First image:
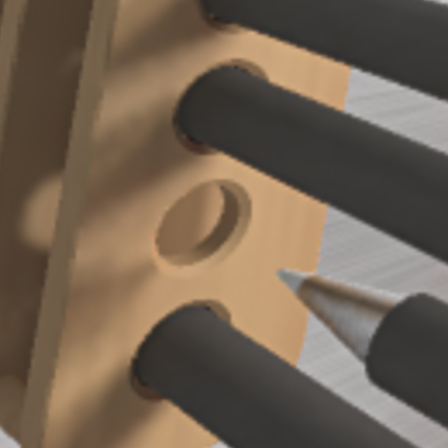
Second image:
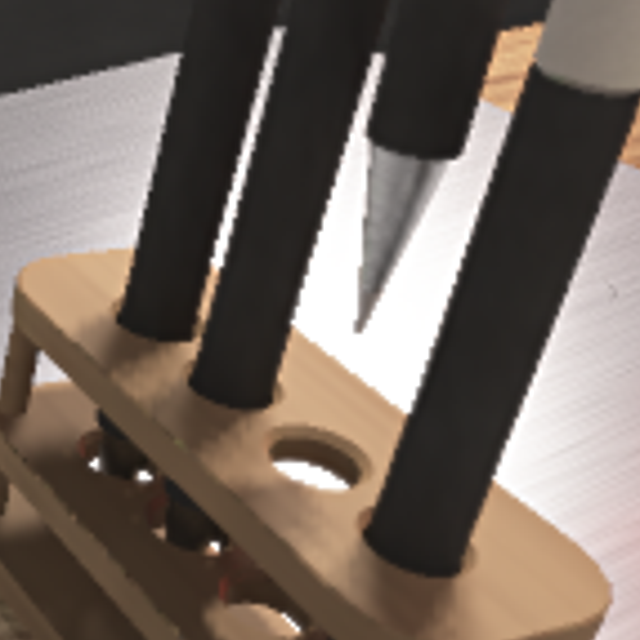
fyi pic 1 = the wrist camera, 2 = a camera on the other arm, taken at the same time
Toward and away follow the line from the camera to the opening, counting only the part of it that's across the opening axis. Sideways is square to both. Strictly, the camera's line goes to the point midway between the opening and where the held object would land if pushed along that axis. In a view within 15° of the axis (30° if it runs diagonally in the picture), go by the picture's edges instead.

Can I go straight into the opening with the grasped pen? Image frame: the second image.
Yes. It's lined up and straight, so push it straight in.
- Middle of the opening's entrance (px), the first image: (203, 227)
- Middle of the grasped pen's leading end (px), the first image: (280, 272)
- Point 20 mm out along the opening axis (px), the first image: (288, 276)
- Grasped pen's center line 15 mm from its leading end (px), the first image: (351, 311)
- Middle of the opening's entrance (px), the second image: (317, 455)
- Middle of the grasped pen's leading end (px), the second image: (358, 333)
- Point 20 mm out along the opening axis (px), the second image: (361, 319)
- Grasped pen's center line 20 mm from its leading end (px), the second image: (401, 183)
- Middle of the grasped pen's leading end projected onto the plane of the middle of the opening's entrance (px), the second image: (318, 455)
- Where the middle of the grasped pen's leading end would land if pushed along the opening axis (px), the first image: (204, 228)

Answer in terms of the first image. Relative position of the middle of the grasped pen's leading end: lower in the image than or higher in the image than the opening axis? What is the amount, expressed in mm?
0.0 mm
